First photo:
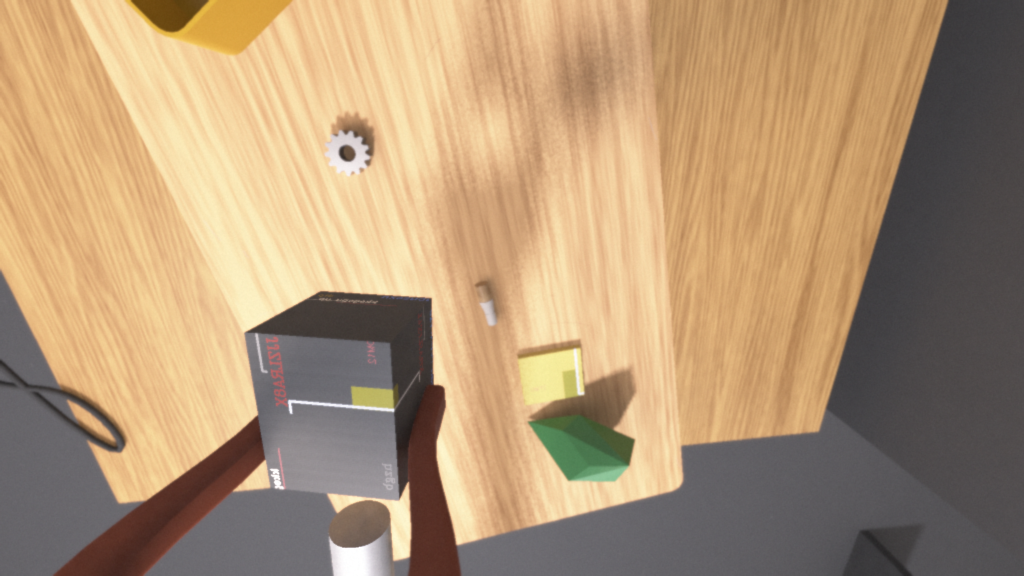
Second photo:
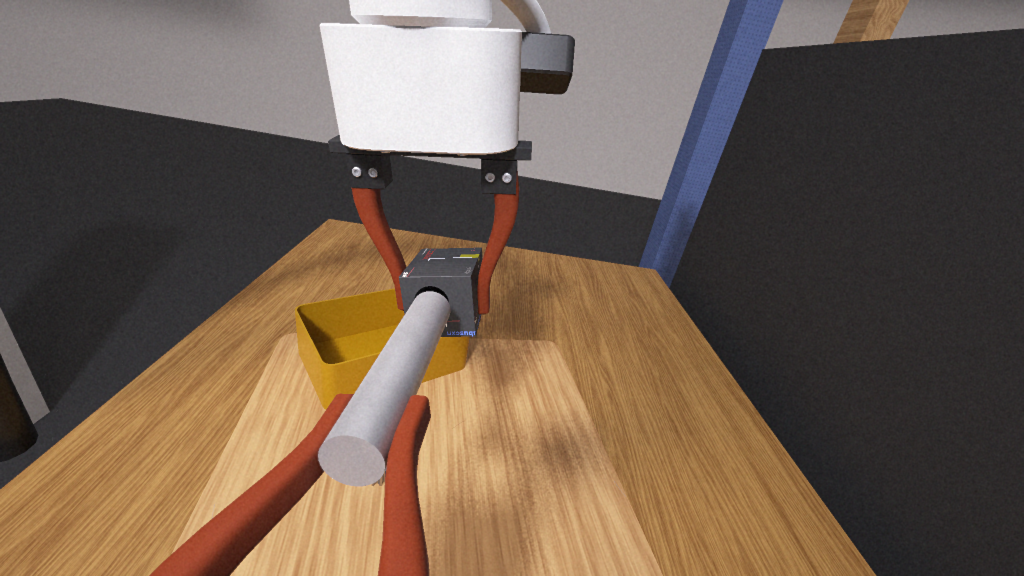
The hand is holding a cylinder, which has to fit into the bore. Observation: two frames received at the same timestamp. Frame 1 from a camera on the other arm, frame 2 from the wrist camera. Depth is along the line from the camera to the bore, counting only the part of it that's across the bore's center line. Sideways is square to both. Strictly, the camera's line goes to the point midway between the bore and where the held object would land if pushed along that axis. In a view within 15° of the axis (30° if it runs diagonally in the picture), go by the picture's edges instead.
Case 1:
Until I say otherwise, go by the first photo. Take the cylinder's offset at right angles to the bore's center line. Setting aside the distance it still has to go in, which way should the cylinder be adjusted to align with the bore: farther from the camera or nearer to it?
Farther
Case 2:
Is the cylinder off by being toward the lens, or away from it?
Toward the lens, 7.5 mm.
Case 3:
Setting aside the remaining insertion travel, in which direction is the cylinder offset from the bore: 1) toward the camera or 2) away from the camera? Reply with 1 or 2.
1
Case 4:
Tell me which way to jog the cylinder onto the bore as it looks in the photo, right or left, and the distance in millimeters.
Left, 1.8 millimeters
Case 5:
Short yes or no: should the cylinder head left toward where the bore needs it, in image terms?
Yes
